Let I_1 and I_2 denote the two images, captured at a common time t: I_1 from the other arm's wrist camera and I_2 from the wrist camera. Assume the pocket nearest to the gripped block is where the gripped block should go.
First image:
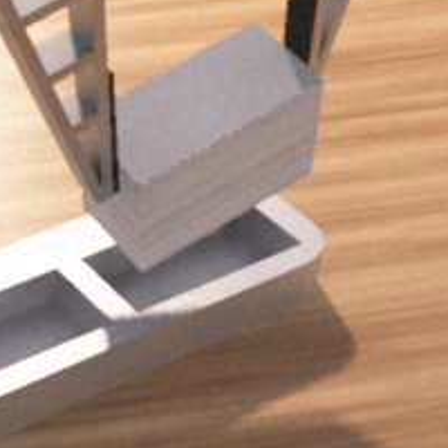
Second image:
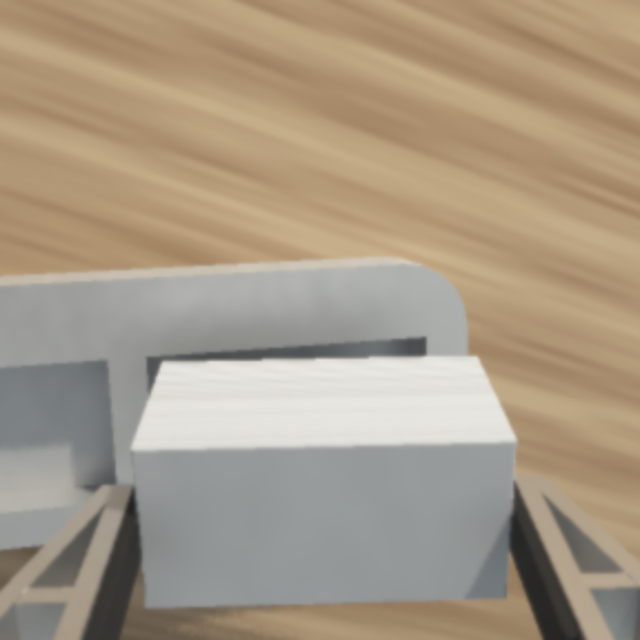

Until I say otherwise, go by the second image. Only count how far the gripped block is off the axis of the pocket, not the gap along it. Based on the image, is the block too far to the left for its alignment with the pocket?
No

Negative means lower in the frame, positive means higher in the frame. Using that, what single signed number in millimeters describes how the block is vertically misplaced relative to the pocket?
+2 mm

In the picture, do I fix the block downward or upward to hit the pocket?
Fix it downward in the picture.

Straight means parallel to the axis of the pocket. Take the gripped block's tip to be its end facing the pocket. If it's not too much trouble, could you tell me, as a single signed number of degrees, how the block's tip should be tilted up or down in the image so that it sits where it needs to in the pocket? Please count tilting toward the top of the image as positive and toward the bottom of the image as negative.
-9.8°

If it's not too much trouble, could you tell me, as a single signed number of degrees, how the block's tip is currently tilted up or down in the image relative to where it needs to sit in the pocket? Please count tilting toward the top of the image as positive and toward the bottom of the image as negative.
+9.8°

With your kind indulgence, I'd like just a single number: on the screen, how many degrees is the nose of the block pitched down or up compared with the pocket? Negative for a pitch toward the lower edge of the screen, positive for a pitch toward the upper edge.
+9.8°

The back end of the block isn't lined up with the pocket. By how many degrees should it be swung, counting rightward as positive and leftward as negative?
+11.3°

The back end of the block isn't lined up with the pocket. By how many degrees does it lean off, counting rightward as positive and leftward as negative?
-11.3°
